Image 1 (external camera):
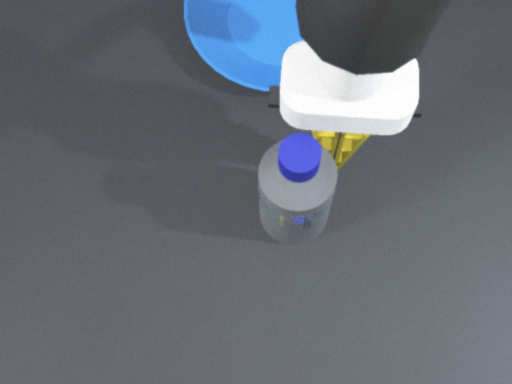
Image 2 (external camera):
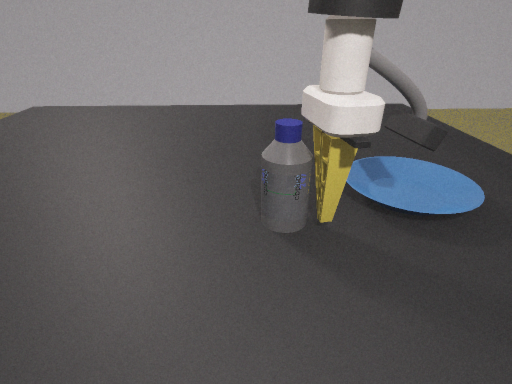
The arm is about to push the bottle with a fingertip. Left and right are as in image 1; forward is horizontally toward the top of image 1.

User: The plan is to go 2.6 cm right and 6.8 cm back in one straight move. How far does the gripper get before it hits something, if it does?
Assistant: About 0.3 cm
